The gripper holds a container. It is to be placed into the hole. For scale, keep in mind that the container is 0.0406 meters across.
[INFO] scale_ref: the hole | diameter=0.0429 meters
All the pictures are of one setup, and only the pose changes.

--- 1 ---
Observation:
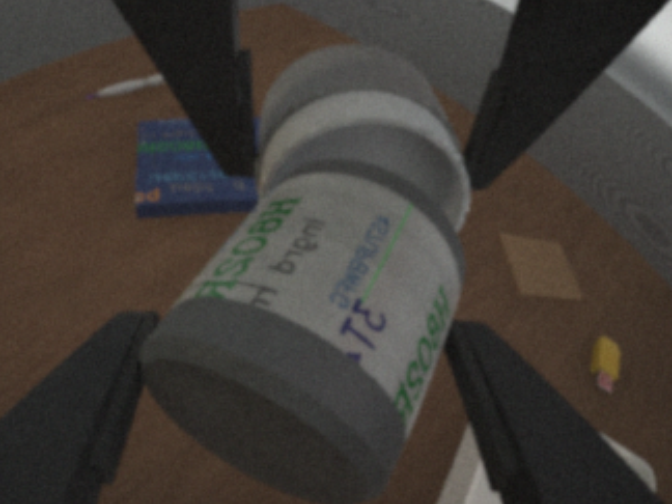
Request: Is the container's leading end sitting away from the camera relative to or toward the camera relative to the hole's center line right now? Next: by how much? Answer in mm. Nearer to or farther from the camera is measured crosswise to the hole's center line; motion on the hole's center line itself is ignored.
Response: Toward, 2 mm
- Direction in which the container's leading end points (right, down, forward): [0.48, -0.71, 0.52]

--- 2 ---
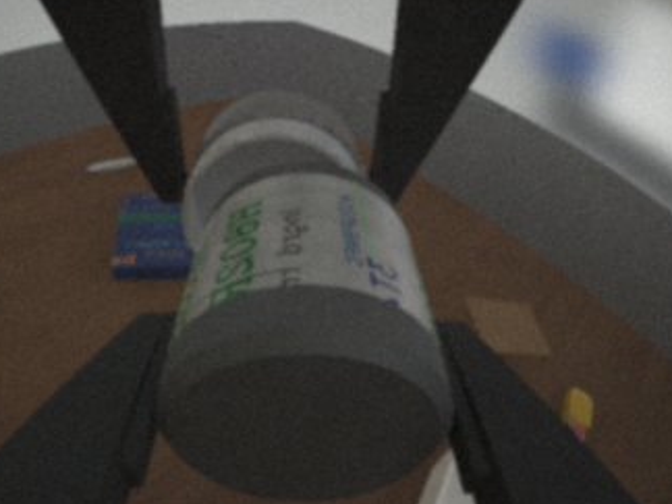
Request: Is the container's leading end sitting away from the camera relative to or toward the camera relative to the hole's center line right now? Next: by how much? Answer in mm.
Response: Toward, 5 mm
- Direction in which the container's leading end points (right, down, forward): [0.05, -0.68, 0.73]

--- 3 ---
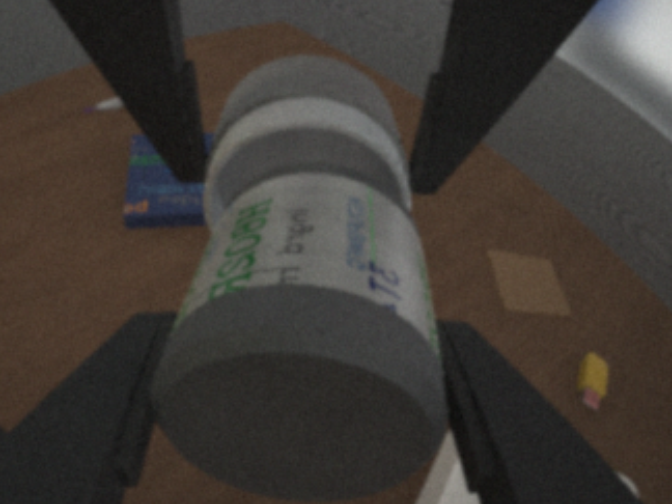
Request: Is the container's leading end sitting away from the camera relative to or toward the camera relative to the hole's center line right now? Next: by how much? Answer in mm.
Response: Toward, 1 mm
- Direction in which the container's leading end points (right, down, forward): [0.14, -0.68, 0.72]

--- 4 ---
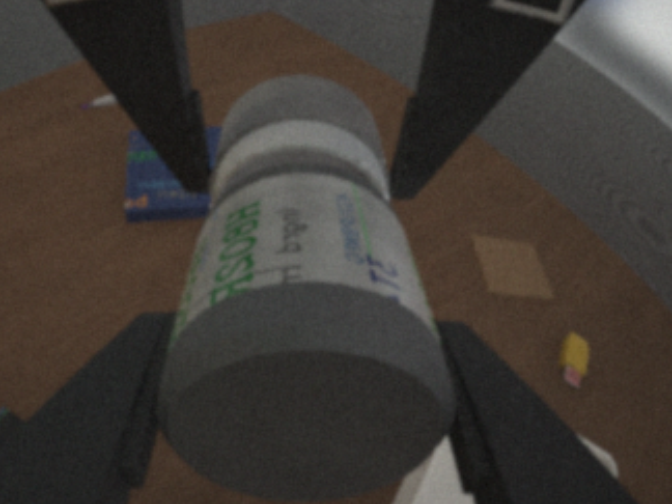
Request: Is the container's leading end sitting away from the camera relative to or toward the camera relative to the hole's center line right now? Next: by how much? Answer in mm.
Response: Toward, 13 mm
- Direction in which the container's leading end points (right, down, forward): [0.04, -0.67, 0.74]
